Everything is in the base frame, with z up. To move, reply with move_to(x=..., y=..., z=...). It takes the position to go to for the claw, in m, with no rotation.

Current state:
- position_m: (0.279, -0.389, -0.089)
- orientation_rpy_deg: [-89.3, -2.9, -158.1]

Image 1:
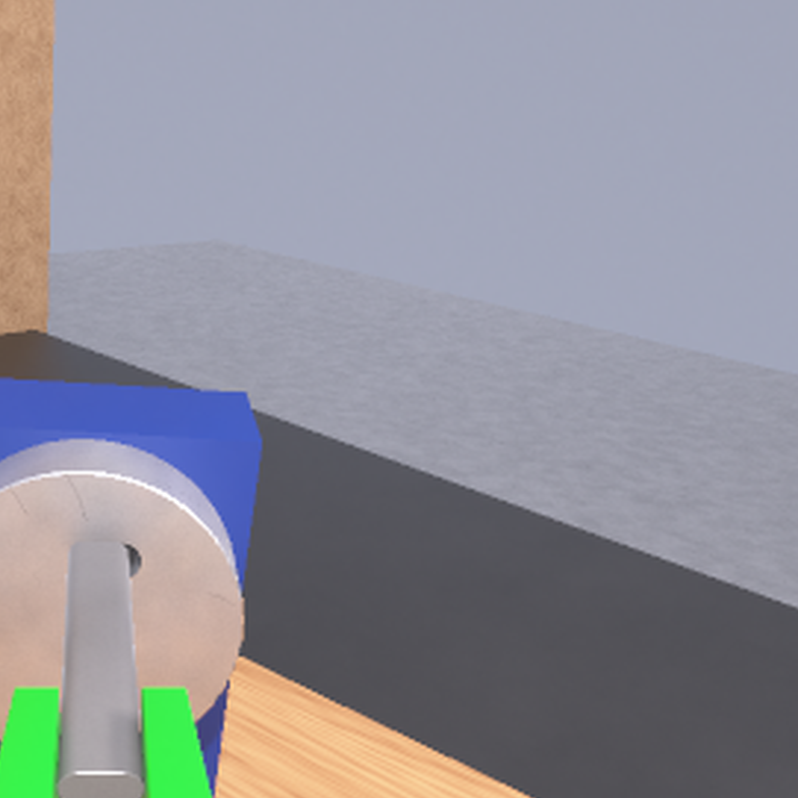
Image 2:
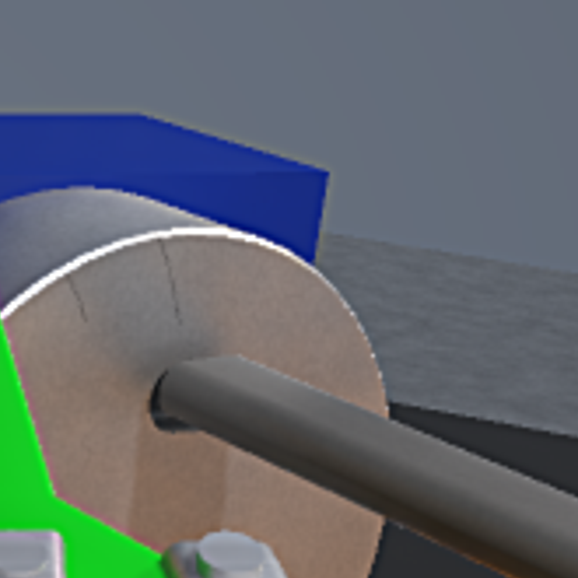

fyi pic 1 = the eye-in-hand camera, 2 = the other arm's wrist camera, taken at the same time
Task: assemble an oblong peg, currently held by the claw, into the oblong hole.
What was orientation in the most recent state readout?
[-89.3, -2.9, -158.1]
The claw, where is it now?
(0.279, -0.389, -0.089)
